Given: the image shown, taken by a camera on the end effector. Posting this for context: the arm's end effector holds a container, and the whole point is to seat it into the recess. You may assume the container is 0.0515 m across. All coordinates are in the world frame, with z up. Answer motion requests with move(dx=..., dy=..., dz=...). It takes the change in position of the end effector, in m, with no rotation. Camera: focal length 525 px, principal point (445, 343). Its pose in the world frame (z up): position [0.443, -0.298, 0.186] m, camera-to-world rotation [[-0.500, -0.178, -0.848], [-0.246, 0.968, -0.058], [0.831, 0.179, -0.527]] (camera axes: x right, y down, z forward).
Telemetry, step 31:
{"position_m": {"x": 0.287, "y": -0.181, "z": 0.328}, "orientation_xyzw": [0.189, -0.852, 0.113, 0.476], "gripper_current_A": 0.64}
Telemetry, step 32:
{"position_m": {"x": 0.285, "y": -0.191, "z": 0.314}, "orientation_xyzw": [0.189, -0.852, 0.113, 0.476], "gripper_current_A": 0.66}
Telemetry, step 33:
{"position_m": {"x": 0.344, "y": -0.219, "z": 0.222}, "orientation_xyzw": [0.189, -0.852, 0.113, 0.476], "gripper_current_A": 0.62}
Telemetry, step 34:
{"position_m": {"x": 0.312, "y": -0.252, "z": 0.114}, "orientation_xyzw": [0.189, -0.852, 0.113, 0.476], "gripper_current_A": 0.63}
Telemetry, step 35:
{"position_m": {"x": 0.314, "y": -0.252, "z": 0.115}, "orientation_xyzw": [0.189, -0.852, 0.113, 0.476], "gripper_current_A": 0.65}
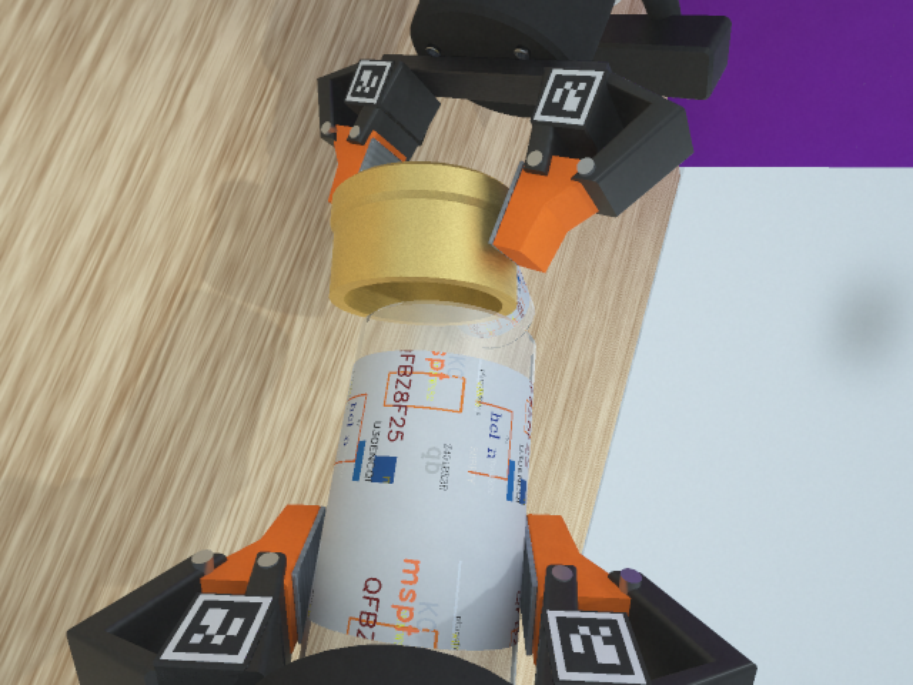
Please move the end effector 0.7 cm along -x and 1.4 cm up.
move(dx=-0.007, dy=0.000, dz=0.014)
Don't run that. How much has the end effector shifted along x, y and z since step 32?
{"x": 0.029, "y": -0.061, "z": -0.199}
